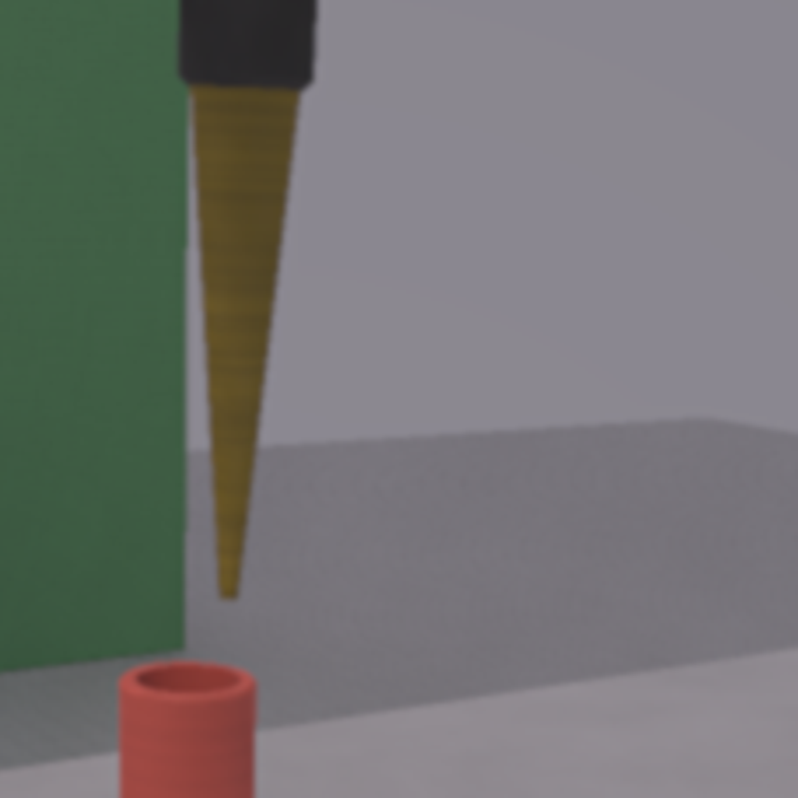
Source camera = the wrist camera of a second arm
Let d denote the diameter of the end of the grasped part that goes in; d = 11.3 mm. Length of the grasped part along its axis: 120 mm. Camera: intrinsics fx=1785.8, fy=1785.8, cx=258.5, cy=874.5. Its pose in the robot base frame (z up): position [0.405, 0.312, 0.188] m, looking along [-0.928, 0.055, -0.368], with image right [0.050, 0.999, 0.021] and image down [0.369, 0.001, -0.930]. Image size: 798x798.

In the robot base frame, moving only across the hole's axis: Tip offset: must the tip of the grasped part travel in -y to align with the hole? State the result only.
Yes
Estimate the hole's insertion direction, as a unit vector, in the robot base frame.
[0.00, 0.00, -1.00]
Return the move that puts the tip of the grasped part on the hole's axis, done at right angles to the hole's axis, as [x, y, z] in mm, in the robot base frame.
[-0.2, -4.4, 0.0]
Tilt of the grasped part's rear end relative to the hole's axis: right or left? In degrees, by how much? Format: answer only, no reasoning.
1° right
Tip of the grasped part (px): (228, 598)
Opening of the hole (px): (188, 678)
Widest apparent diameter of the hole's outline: 106 px
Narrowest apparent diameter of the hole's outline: 28 px
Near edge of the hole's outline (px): (187, 693)
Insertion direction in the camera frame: [-0.02, 0.93, 0.37]
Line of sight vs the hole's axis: 75°
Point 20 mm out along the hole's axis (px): (189, 501)
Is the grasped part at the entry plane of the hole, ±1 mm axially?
No
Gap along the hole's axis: 9.4 mm
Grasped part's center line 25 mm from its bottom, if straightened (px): (232, 366)
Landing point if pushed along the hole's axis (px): (227, 679)
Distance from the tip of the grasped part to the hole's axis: 4.5 mm
